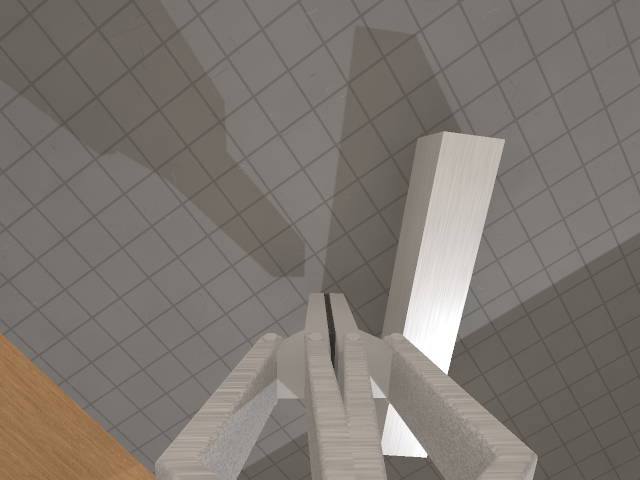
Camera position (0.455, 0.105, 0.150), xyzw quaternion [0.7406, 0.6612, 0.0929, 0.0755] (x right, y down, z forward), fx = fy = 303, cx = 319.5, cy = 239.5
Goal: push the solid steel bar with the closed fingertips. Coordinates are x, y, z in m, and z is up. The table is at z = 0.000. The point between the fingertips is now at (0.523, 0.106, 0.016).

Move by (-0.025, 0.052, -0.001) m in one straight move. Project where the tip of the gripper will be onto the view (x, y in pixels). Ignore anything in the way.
(430, 248)

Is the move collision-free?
No.

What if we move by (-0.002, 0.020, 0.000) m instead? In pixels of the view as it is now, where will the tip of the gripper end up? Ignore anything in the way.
(367, 302)
